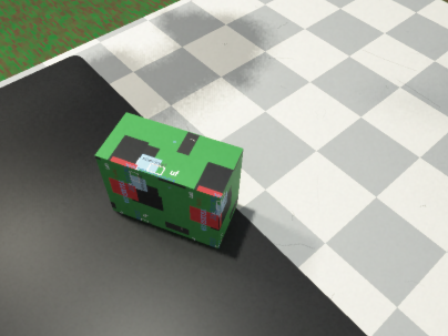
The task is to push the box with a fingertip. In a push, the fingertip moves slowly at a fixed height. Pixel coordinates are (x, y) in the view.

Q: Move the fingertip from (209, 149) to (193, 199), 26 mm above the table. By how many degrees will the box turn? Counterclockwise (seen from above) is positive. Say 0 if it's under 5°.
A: -39

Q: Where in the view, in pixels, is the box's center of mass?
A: (173, 181)
